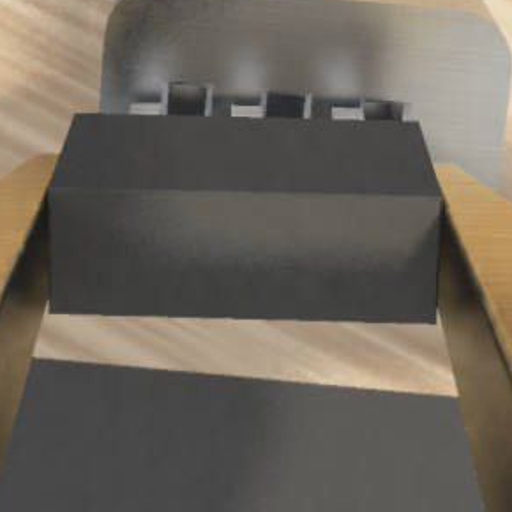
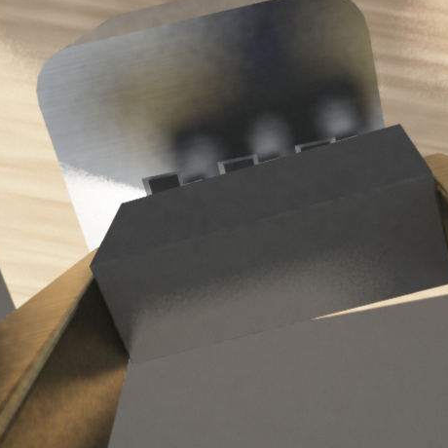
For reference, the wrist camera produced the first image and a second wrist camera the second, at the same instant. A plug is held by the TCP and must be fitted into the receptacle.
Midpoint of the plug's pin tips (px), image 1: (246, 119)
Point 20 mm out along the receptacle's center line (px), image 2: (236, 230)
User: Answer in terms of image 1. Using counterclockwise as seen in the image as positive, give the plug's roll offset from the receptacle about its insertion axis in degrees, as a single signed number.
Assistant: 4
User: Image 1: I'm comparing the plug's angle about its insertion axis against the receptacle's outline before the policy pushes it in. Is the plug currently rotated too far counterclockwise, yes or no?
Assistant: Yes.
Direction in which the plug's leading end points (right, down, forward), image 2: [0.02, -0.37, 0.93]
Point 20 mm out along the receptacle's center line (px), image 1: (288, 189)
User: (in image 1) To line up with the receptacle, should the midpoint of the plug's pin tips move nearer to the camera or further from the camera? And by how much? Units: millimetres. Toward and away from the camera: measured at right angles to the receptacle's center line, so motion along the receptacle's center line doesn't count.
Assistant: 0 mm
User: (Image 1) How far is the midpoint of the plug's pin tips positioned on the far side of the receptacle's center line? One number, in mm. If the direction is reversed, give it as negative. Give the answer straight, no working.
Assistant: 0
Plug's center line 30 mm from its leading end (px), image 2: (272, 263)
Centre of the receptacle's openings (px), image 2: (241, 176)
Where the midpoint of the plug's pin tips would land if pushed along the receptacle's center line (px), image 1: (246, 114)
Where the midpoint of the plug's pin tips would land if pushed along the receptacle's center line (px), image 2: (270, 168)
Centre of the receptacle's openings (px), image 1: (284, 115)
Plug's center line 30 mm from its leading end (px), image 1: (243, 242)
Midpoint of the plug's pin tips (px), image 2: (270, 171)
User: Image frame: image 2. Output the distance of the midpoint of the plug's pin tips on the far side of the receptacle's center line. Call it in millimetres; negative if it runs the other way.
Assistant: -2
